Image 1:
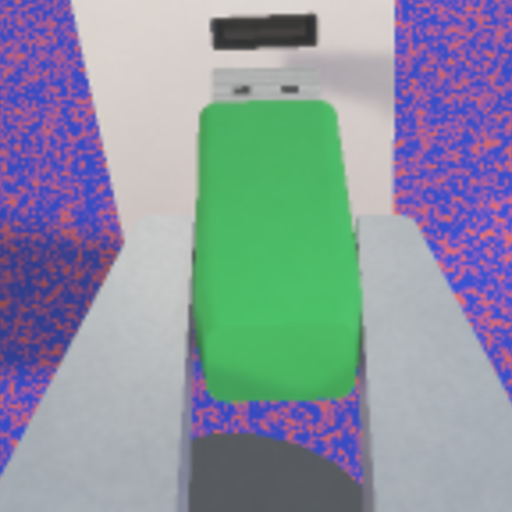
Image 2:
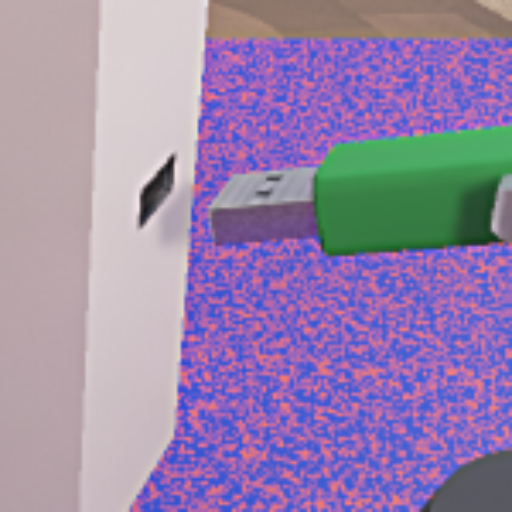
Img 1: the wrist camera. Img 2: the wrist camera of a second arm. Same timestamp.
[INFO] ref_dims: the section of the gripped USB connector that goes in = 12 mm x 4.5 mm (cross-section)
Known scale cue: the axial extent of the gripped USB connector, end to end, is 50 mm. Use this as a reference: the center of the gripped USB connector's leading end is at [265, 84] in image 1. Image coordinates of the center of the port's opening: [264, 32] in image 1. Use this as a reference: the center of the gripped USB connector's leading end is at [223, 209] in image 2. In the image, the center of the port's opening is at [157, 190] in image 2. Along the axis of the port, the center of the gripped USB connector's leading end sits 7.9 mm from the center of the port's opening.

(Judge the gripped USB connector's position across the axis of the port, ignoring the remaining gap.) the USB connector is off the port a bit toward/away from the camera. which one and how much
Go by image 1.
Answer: away, 0.8 mm
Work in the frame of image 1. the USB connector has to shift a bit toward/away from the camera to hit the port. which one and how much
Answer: toward, 0.8 mm
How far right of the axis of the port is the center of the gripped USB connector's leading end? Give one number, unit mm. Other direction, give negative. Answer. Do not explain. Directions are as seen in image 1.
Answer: 0.1
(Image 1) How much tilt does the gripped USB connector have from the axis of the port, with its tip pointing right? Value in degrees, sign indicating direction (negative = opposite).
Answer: -2
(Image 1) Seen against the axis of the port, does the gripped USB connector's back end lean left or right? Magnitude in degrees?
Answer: 2° right
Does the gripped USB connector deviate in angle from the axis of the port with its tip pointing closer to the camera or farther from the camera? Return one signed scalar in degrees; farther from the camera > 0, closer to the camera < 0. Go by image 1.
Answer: 16
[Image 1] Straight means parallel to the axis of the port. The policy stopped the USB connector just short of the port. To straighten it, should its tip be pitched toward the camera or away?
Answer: Its tip should be pitched toward the camera.
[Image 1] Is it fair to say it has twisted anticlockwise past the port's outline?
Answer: No
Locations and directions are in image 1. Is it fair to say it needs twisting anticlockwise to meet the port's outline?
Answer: Yes
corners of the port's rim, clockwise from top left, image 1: [208, 17], [317, 12], [319, 46], [213, 51]
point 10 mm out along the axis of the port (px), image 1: [264, 92]
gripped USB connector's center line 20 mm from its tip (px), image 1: [270, 176]
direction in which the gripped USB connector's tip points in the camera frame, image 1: [-0.03, -0.57, 0.82]
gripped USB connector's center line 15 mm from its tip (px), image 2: [355, 197]
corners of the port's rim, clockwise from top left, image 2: [175, 150], [172, 190], [137, 232], [140, 190]
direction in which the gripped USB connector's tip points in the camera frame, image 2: [-0.91, 0.06, 0.40]
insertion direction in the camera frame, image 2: [-0.92, -0.20, 0.33]
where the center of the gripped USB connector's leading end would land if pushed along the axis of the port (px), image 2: [156, 197]
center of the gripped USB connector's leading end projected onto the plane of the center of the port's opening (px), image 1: [265, 37]
